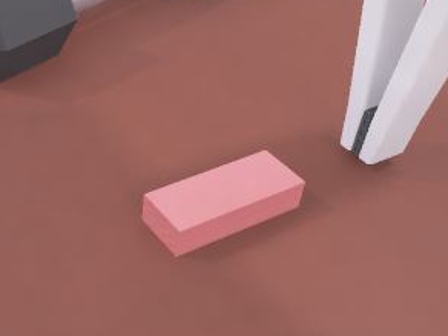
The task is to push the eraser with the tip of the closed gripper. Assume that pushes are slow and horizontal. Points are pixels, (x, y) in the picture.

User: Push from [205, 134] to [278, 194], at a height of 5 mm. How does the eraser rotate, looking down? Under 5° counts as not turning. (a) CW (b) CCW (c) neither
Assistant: a

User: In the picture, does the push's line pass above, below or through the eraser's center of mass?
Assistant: Above it

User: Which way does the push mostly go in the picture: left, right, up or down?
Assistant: right
